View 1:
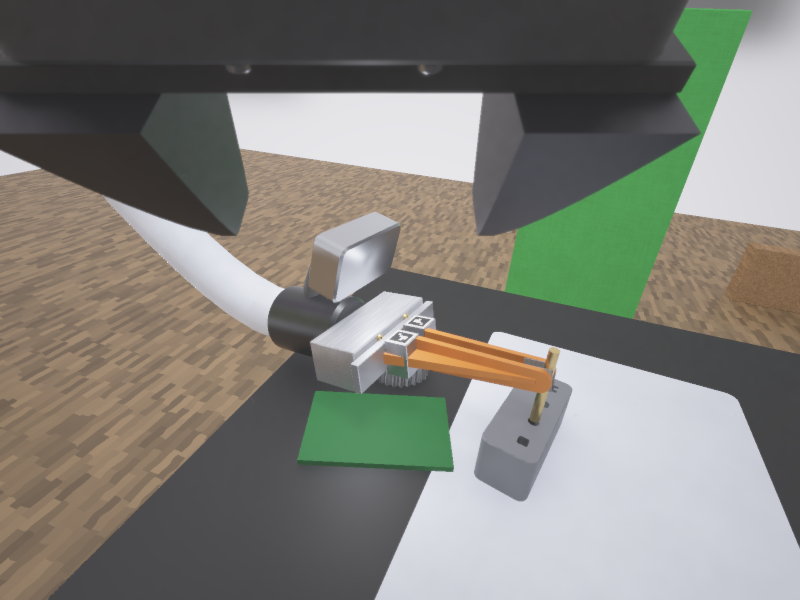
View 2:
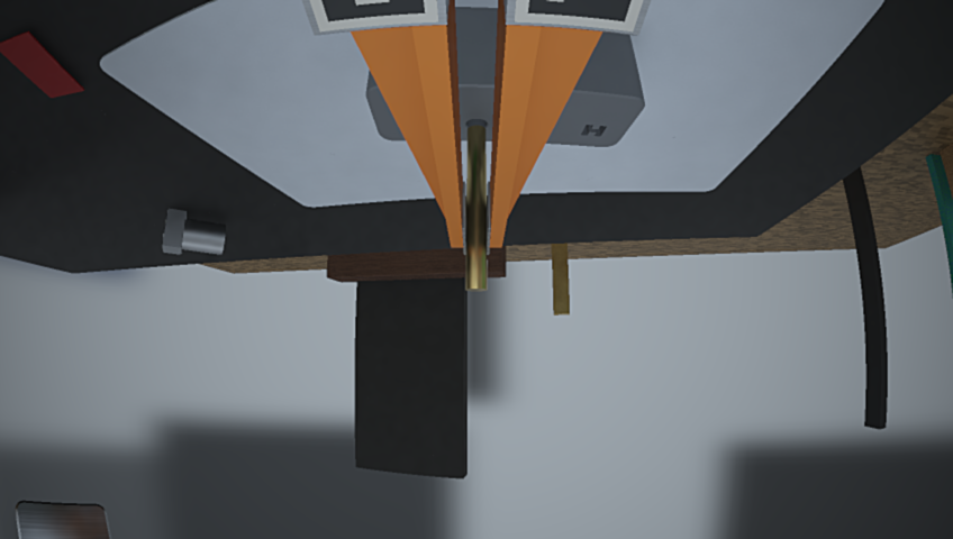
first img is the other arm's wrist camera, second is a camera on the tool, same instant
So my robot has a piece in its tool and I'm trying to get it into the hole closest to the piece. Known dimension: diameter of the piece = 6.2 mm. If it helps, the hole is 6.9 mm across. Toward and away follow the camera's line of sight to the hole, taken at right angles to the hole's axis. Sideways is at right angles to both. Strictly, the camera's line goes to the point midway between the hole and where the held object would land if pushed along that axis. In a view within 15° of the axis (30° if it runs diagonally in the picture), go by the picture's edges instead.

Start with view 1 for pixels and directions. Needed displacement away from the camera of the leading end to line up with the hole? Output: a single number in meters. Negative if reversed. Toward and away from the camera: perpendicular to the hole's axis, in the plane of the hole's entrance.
0.0000
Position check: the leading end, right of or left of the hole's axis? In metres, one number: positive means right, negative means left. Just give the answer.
0.0000
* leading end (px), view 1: (534, 419)
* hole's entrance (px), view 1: (533, 421)
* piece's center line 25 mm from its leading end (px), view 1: (543, 387)
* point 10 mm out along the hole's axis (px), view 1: (537, 409)
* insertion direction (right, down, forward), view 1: [-0.07, 0.87, 0.48]
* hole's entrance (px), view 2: (476, 124)
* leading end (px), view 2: (476, 129)
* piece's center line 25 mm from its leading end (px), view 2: (476, 201)
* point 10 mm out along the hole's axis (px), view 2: (476, 151)
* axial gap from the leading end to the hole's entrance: 0.0020 m
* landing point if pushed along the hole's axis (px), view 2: (476, 124)
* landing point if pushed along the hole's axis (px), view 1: (533, 421)
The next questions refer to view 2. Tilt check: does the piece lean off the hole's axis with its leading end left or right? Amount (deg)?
0°
